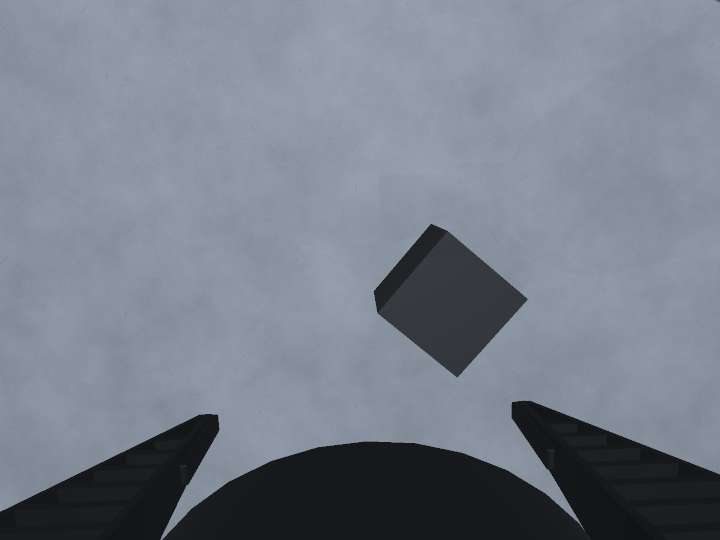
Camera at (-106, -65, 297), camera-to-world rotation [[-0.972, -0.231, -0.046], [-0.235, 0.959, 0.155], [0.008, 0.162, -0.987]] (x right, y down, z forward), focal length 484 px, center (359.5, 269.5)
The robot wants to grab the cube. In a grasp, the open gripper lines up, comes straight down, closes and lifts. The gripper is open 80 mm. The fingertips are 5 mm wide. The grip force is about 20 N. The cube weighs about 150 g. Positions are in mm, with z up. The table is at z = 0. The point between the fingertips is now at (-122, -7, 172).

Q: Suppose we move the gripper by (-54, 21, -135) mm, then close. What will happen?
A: It slips out as the fingers close.

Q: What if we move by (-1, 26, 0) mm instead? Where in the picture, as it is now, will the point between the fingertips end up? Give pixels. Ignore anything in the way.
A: (346, 502)

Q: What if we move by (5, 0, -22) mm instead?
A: (347, 379)

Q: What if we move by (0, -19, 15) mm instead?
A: (385, 372)
